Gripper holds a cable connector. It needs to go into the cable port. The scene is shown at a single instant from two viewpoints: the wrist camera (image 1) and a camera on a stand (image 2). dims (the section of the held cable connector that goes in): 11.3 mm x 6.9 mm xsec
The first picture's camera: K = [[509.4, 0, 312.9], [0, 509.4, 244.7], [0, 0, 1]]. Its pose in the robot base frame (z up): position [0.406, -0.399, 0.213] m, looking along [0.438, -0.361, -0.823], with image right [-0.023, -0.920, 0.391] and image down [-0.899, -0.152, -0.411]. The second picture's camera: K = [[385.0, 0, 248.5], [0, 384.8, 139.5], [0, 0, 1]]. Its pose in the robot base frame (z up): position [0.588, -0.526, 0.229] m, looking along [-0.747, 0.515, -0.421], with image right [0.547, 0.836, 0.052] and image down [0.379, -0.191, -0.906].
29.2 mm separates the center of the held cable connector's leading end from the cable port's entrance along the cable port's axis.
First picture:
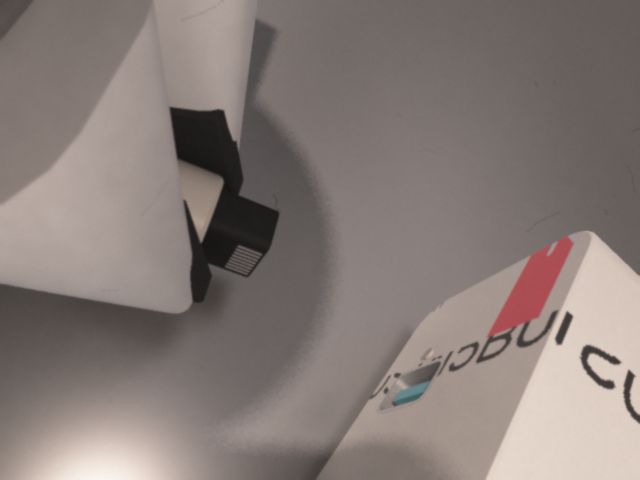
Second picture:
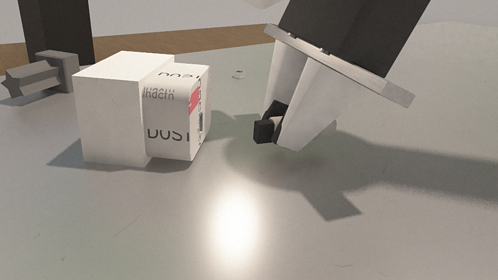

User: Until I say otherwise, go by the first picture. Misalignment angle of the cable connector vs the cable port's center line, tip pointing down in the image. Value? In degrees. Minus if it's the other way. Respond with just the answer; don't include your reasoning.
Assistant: -23

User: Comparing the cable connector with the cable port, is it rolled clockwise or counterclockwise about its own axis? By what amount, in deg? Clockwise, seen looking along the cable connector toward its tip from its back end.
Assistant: counterclockwise, 1 degree

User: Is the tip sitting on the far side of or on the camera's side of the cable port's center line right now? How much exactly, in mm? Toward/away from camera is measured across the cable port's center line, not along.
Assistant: far side, 1.6 mm

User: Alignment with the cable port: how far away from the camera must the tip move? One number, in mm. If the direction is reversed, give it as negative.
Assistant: -1.6

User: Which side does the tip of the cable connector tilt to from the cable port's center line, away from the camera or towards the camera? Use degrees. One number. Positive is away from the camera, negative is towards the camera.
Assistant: 14

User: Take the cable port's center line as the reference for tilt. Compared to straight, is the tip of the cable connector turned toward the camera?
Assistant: No
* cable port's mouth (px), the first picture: (409, 386)
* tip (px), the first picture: (263, 245)
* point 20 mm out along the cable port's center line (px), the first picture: (308, 290)
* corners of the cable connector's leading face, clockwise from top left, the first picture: (281, 208), (270, 249), (246, 280), (257, 243)
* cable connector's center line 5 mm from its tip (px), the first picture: (231, 233)
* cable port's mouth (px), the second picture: (200, 124)
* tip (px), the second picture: (255, 132)
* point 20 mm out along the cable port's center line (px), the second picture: (238, 127)
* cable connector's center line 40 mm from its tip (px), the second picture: (323, 125)
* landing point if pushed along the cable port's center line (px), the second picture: (200, 127)
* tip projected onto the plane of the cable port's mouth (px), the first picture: (407, 383)

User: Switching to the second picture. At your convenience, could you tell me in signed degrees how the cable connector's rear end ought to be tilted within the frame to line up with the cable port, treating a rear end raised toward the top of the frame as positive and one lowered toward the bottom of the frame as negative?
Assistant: -10°
